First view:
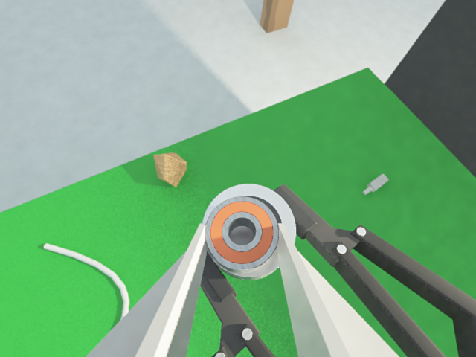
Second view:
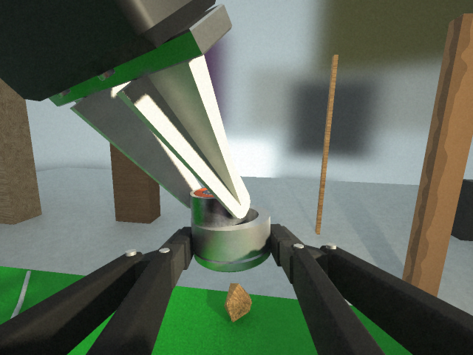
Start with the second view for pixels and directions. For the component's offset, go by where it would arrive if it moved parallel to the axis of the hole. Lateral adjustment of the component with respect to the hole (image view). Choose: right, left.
Right
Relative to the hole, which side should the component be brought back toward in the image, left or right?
Right
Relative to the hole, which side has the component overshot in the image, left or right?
Left
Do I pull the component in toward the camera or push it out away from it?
Push it out away from the camera, 2.0 mm.
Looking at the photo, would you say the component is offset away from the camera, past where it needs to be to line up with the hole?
No
